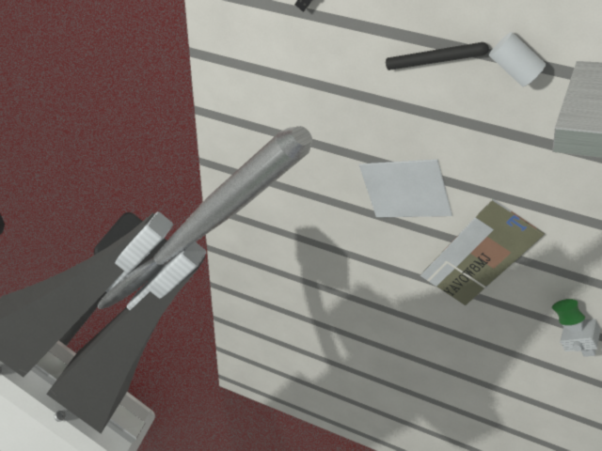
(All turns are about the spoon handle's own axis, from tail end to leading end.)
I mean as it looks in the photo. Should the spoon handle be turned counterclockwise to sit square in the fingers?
Yes
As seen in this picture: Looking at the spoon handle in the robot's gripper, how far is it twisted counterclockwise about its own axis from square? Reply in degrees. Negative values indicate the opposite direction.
-18
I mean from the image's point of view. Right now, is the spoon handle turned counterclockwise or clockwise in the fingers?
Clockwise
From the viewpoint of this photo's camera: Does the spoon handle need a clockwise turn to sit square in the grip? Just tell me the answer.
No
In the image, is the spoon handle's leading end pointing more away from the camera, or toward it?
Toward
